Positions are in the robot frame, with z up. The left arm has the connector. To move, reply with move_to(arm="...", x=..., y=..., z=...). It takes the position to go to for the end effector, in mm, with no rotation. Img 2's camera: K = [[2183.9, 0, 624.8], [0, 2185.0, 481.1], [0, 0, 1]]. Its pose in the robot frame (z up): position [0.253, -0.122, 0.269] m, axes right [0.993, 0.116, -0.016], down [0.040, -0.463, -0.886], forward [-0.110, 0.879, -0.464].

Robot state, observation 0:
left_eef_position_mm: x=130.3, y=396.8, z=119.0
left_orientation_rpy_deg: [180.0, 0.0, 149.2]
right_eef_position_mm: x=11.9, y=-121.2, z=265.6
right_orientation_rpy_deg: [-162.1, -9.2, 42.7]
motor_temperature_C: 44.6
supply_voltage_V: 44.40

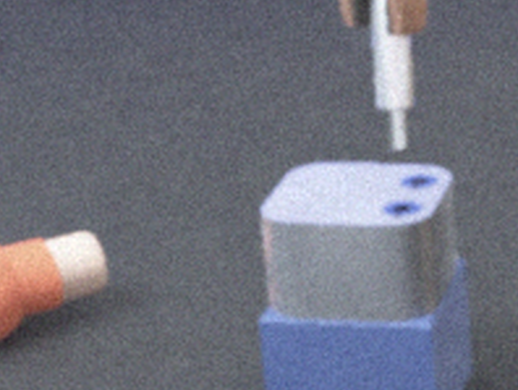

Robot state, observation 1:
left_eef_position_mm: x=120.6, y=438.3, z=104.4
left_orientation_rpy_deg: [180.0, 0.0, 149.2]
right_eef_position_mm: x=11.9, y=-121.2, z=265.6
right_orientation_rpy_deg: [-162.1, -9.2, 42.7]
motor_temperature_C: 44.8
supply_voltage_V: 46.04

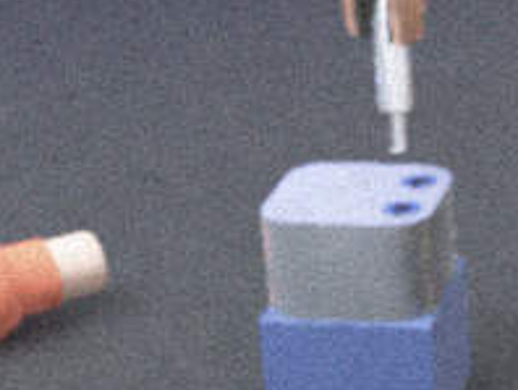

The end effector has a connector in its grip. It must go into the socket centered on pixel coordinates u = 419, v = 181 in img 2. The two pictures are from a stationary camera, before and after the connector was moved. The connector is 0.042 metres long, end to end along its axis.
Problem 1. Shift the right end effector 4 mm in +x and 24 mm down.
move_to(arm="right", x=15.9, y=-121.2, z=241.6)
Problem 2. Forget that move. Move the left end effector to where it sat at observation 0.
move_to(arm="left", x=130.3, y=396.8, z=119.0)
